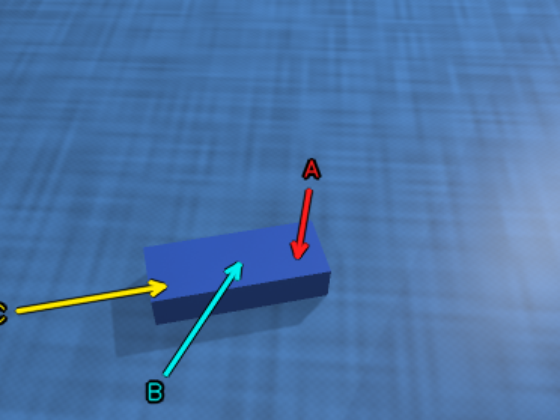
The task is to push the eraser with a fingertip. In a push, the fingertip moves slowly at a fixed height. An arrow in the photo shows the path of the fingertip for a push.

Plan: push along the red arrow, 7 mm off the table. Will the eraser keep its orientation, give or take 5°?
No

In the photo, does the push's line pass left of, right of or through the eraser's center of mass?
Right of it

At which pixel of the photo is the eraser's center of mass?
[235, 271]

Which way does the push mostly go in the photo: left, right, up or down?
down

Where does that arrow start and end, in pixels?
From [309, 190] to [297, 256]
